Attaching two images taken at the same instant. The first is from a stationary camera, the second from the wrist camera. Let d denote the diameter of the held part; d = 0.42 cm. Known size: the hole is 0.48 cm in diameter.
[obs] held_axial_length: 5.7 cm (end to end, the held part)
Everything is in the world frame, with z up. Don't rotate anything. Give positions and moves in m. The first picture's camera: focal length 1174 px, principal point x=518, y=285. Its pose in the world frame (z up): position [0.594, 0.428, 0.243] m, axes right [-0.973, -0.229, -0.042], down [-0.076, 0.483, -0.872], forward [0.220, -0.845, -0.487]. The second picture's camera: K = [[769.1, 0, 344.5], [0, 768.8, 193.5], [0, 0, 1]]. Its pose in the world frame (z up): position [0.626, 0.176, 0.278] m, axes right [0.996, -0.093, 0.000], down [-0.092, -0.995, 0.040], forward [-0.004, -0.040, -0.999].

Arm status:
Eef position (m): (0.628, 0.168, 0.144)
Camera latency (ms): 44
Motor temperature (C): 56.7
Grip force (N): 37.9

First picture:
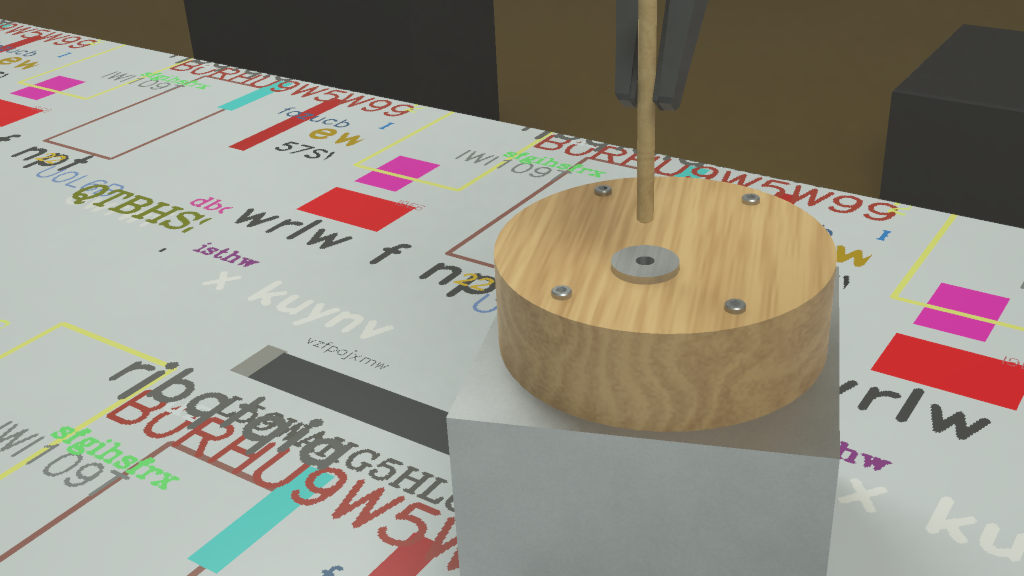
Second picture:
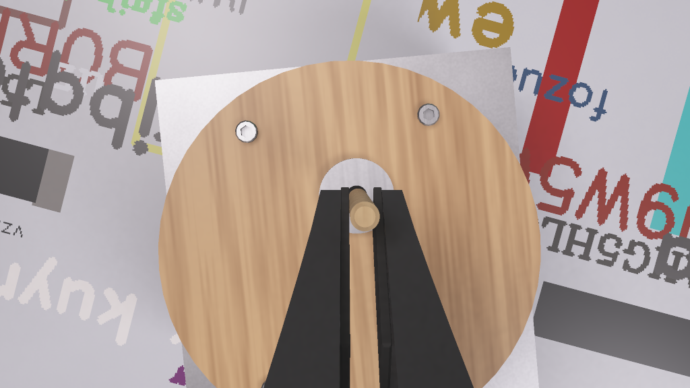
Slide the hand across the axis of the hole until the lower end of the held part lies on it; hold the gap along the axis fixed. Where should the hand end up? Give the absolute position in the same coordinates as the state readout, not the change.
(0.628, 0.168, 0.144)
